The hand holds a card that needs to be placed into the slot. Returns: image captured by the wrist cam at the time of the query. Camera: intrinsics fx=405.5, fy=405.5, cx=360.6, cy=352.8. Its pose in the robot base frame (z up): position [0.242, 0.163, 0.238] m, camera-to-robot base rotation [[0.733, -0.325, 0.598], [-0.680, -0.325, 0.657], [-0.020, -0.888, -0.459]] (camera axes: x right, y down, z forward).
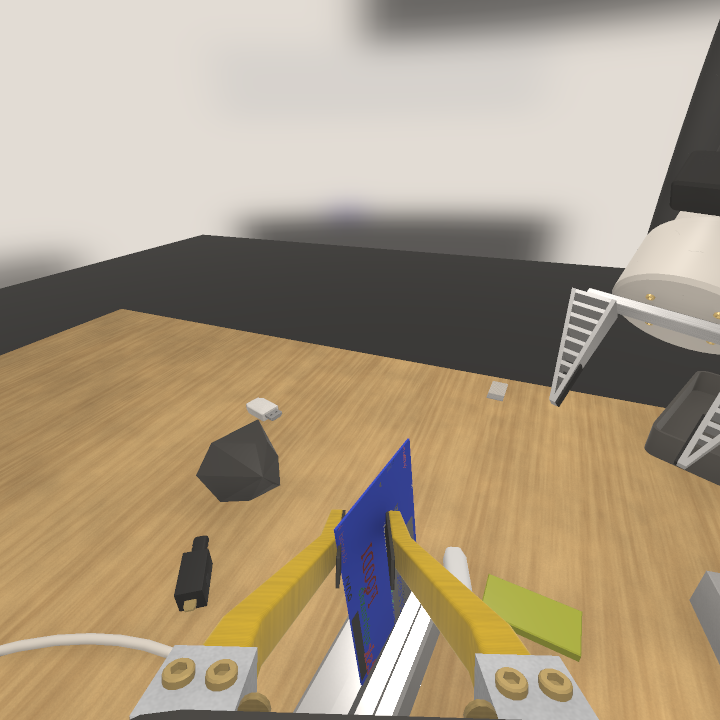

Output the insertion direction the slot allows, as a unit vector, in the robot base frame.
[0.00, 0.00, -1.00]
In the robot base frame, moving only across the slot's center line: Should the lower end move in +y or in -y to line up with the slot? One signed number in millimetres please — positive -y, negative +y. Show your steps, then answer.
Move right ≈ -6.0 mm, along [0.68, -0.73, 0.00]
Move away from the camera ≈ -11.9 mm, along [0.73, 0.68, 0.00]
y: -6.0 × -0.73 + -11.9 × 0.68 = -3.7 mm
Answer: 3.7
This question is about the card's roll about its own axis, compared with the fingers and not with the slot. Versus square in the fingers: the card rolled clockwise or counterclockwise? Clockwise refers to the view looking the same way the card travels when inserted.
clockwise
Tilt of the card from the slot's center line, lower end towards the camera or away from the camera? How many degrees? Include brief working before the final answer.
If it were straight, the card would be seen about 29° from end-on
It's seen about 32° from end-on
Its top leans 32 - 29 = 3° away from the camera, so its lower end points towards the camera
Answer: 3° towards
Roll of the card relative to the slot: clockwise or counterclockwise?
clockwise
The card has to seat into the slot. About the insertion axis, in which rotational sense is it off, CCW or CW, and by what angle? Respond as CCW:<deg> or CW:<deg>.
CW:2
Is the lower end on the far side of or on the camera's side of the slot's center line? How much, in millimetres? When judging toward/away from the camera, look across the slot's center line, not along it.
11.9 mm to the far side
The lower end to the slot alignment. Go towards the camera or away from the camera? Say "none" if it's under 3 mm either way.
towards
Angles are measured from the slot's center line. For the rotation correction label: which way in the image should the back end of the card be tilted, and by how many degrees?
Right, 5°
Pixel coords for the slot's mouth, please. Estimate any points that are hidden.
(378, 654)
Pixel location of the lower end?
(392, 626)
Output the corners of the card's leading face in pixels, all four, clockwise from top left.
(415, 580), (417, 581), (364, 682), (362, 681)
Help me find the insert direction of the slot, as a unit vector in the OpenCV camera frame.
[0.02, 0.89, 0.46]
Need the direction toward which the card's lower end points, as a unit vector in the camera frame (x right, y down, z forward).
[0.10, 0.91, 0.40]
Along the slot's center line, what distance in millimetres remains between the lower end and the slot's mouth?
0.5 mm
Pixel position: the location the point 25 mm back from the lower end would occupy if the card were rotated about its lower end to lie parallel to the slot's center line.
(393, 592)
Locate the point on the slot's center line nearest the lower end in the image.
(378, 654)
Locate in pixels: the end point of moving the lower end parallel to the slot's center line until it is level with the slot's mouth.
(392, 626)
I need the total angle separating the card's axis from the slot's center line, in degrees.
6
